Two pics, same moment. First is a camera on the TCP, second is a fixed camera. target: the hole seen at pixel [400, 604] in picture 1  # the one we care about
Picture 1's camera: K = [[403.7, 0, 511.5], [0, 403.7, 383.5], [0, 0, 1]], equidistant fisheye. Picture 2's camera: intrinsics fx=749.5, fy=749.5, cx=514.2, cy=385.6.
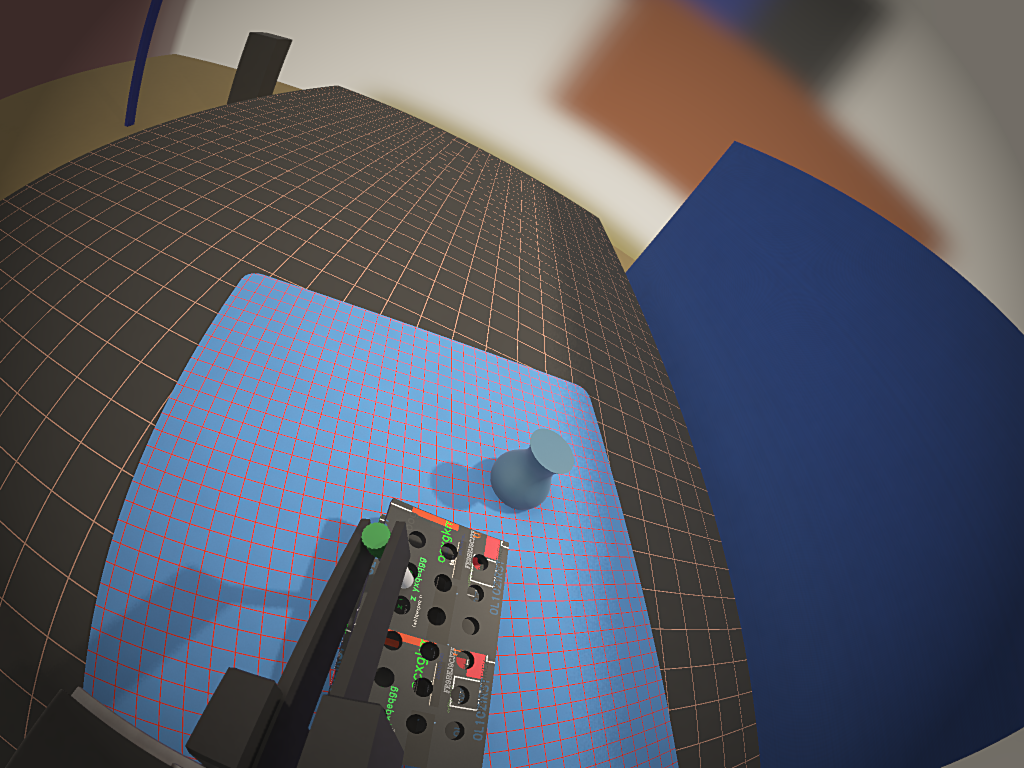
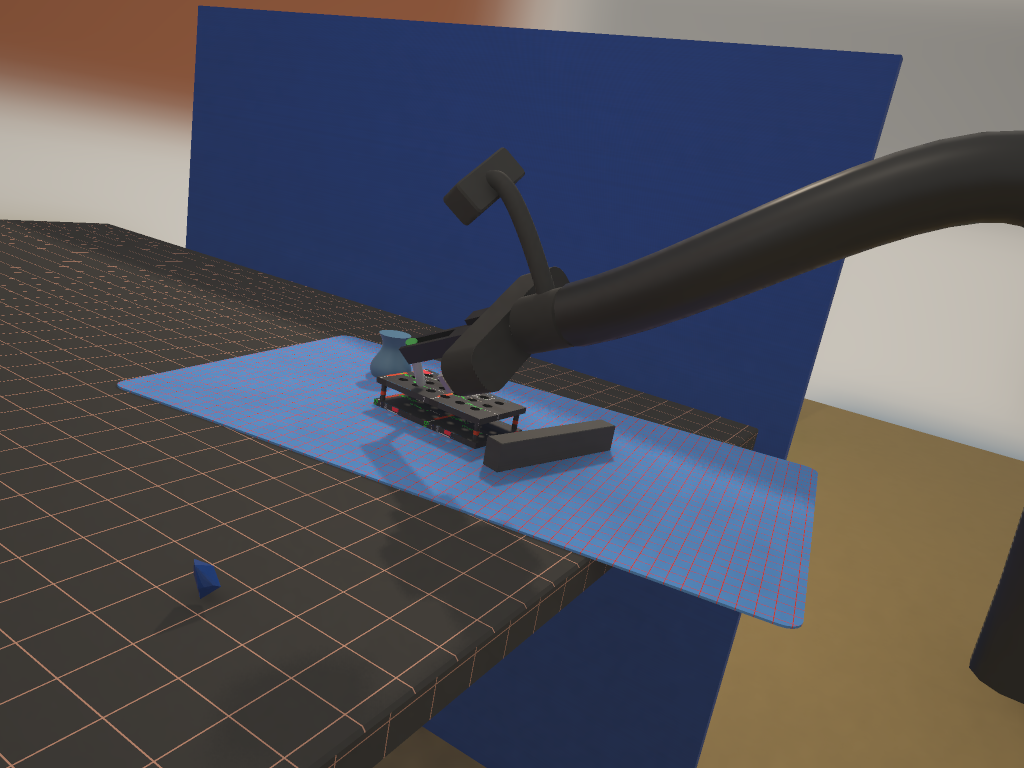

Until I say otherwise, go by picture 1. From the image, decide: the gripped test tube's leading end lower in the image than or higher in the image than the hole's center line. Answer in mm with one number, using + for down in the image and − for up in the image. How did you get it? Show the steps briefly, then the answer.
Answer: Tip at x=404, y=580, hole at x=400, y=604
Gap along the axis ≈ 3.5 mm
Pushed straight in, it lands at x=402, y=582
Its miss has a component of 22.6 px up in the image
Scale that way ≈ 2.03 px/mm
Offset = 22.6 / 2.03 = 11.1 mm
Final answer: -11.1
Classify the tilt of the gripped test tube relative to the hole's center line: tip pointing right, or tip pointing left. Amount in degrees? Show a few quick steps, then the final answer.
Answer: Tip at x=404, y=580
30 mm back along its center line: x=388, y=556
If it were straight, that would be at x=427, y=562
The difference has a component of 36.8 px left
At about 2.48 px/mm, that's 36.8 / 2.48 = 14.8 mm
Its back end leans asin(14.8 / 30) = 30° that way, so its tip points right
Final answer: right, 30 deg
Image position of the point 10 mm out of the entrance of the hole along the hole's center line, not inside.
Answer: x=407, y=600
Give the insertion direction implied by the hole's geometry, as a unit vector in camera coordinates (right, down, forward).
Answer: [-0.51, 0.63, 0.59]
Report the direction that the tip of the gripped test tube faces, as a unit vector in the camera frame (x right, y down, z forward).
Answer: [-0.01, 0.72, 0.69]
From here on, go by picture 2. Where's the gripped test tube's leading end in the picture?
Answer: x=421, y=383
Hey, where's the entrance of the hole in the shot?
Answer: x=430, y=390
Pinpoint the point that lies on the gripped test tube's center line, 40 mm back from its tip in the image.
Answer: x=413, y=349
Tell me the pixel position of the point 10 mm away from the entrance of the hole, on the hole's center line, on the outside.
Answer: x=432, y=380
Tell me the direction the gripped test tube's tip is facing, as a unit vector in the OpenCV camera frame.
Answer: [0.09, 0.75, 0.66]
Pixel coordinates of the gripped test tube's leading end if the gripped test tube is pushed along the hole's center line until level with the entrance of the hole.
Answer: x=420, y=387
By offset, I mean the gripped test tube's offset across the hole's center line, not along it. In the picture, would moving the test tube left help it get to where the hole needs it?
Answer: No
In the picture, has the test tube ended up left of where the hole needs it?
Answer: Yes
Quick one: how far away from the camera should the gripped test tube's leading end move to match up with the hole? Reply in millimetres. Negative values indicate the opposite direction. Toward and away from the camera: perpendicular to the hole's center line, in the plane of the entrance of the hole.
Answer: -5.8
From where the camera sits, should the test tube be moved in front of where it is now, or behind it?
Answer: in front
